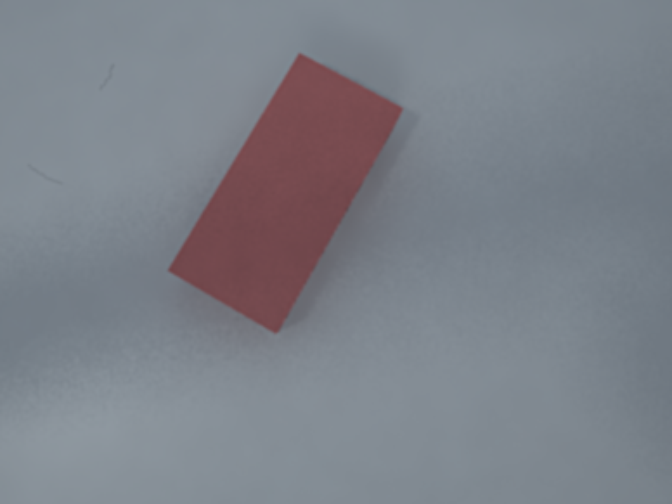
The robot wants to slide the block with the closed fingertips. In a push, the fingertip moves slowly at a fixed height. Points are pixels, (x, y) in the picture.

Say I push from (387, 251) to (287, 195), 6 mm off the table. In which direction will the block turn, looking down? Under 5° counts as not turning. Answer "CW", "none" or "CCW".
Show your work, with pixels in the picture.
In the picture, it goes mostly left.
The center of mass is at (289, 193).
The push's line passes through the center of mass.
Pushing left, through the center of mass, slides it with almost no turn.
Answer: none
